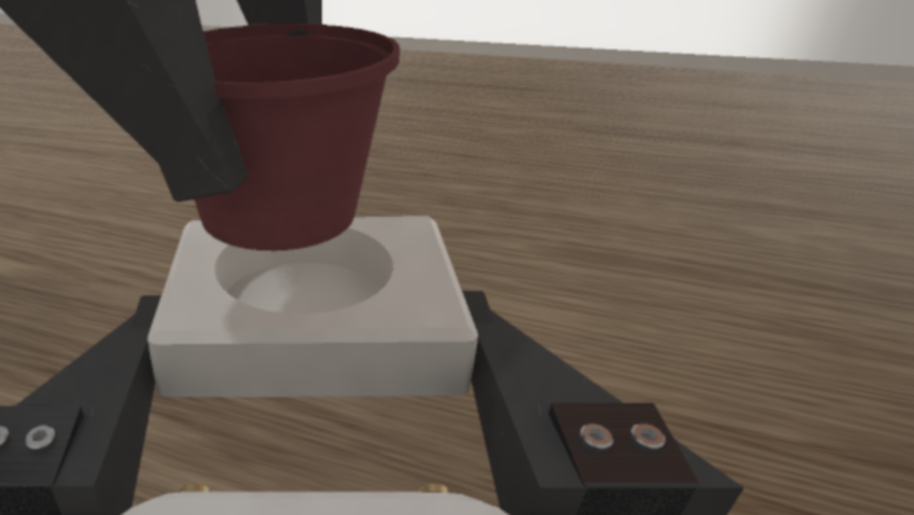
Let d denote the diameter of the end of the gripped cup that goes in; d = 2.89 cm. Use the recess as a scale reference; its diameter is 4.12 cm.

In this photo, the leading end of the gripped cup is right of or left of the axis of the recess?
left

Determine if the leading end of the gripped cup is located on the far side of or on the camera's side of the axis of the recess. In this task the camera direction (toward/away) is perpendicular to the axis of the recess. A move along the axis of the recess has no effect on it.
camera's side
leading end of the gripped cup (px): x=277, y=213
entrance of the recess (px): x=303, y=262
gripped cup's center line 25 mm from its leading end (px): x=271, y=79
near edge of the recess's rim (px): x=306, y=313
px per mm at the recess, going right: 4.3
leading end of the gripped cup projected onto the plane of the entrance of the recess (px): x=281, y=311
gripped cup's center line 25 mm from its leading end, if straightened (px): x=271, y=79
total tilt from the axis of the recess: 0°
